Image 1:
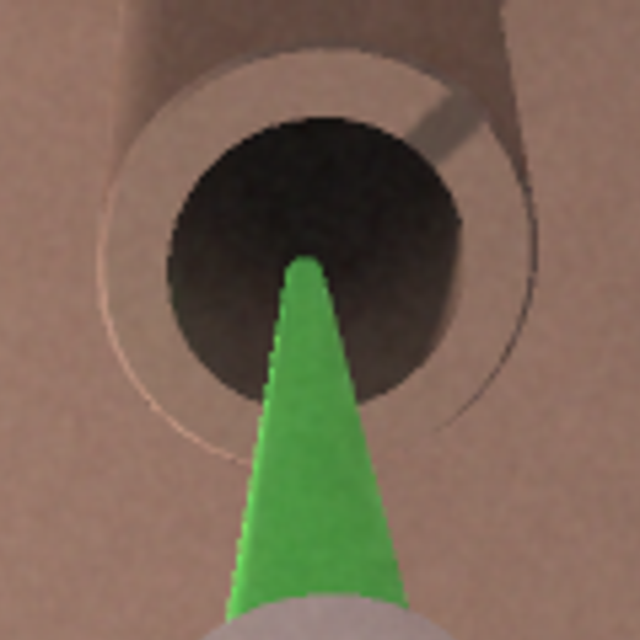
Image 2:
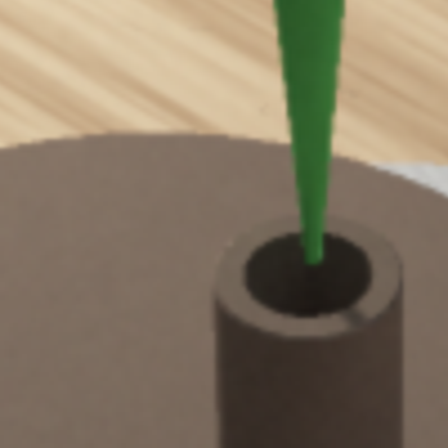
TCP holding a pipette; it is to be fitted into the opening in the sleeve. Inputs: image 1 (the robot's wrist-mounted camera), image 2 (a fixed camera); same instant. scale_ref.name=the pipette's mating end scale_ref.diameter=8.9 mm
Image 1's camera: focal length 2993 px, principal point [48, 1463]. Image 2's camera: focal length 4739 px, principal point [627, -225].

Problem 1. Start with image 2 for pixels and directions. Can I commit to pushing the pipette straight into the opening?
Yes. It's lined up and straight, so guide it straight in.
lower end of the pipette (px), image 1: [304, 275]
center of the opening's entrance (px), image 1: [316, 270]
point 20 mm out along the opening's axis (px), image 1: [323, 453]
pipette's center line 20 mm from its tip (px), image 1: [311, 462]
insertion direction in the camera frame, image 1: [0.05, -0.70, 0.72]
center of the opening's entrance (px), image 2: [308, 274]
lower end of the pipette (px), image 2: [313, 259]
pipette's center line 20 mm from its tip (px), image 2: [311, 122]
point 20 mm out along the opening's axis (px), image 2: [306, 137]
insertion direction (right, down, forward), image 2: [-0.03, 0.81, 0.58]
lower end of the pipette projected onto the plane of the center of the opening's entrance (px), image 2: [313, 271]
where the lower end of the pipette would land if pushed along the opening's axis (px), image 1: [304, 261]
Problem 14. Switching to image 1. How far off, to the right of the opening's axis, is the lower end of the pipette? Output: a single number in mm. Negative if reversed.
-0.6
